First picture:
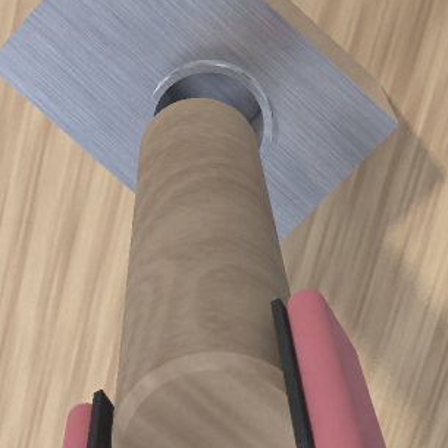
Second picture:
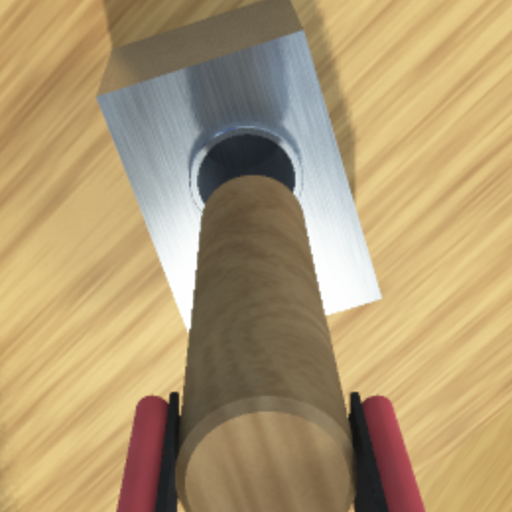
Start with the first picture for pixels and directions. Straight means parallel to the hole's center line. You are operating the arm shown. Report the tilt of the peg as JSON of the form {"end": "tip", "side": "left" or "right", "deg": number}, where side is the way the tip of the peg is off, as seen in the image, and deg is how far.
{"end": "tip", "side": "left", "deg": 4}
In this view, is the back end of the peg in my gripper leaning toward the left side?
No
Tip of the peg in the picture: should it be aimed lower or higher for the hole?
lower
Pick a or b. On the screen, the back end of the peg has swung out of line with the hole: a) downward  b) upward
a
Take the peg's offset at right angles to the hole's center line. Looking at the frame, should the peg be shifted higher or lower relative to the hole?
Lower
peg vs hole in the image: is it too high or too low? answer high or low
high
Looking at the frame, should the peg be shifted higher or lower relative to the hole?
Lower
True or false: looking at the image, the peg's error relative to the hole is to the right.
False
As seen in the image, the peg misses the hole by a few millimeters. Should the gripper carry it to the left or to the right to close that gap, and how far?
To the right, 0.9 mm
